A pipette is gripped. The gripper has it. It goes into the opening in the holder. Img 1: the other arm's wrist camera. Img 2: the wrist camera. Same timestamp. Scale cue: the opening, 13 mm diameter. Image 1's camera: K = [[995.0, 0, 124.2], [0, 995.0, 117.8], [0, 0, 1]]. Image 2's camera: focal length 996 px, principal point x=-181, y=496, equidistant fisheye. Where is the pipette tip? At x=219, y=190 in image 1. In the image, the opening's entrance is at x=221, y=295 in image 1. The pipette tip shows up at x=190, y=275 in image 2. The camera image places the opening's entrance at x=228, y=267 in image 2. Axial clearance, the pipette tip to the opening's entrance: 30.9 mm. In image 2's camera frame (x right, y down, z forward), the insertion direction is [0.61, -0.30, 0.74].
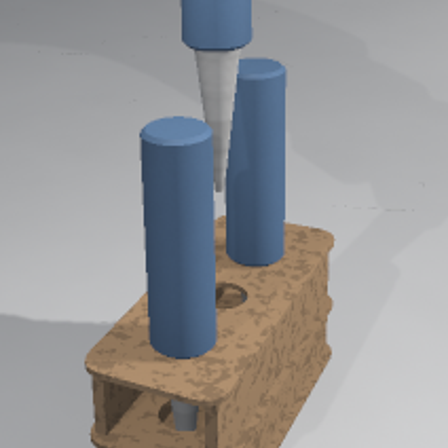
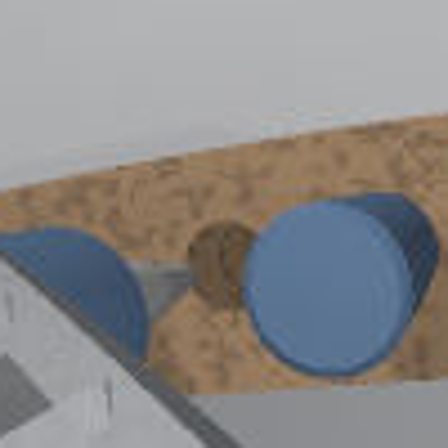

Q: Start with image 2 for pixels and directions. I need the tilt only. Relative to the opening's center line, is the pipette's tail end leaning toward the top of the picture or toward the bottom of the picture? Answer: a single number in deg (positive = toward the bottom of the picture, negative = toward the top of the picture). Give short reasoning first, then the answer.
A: Leading end at x=190, y=275
30 mm back along its center line: x=92, y=310
If it were straight, that would be at x=92, y=310
The difference has a component of 0.0 px toward the top of the picture
At about 11.26 px/mm, that's 0.0 / 11.26 = 0.0 mm
Its tail end leans asin(0.0 / 30) = 0° that way
Final answer: 0
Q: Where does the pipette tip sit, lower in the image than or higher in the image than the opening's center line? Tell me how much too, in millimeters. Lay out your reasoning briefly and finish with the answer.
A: Leading end at x=190, y=275, opening at x=228, y=267
Gap along the axis ≈ 30.9 mm
Pushed straight in, it lands at x=251, y=253
Its miss has a component of 16.6 px toward the top of the picture
Scale that way ≈ 6.94 px/mm
Offset = 16.6 / 6.94 = 2.4 mm
Final answer: higher, 2.4 mm
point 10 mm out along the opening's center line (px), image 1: x=221, y=260
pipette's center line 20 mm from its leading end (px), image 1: x=218, y=111
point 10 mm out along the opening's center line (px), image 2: x=210, y=273
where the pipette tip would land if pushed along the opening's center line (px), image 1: x=221, y=303
